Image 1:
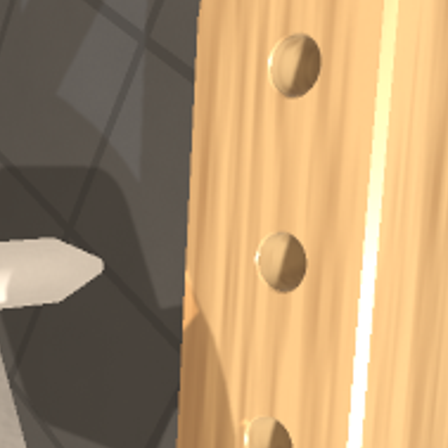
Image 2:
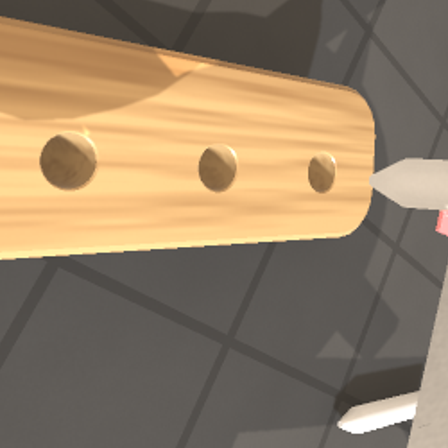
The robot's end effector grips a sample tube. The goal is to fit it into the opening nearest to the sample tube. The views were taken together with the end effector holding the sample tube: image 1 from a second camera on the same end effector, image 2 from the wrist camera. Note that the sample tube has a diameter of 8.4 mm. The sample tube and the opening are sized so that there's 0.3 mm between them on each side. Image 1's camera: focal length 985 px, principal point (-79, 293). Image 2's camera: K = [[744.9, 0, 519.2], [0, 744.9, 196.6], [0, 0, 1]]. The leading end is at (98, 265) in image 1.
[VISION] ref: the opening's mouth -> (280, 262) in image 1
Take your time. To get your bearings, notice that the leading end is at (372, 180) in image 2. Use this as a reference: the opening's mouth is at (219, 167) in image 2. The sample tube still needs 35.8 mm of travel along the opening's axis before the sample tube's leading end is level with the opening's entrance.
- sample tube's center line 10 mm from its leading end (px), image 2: (419, 183)
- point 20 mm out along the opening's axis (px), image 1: (182, 272)
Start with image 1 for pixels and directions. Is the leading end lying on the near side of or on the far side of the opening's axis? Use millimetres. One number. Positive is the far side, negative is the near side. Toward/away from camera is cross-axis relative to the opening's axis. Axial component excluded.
-1
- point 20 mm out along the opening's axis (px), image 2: (296, 172)
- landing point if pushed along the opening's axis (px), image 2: (228, 170)
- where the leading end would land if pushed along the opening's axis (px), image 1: (284, 248)
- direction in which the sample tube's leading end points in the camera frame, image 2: [-0.88, -0.06, 0.46]
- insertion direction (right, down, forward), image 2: [-0.89, -0.06, 0.46]
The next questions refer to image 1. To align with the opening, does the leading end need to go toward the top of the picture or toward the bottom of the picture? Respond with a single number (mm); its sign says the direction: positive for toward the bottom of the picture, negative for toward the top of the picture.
2
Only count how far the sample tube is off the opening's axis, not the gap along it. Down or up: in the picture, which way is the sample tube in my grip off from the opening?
up
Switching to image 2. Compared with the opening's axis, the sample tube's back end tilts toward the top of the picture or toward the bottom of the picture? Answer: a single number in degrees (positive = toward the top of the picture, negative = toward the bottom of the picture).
0
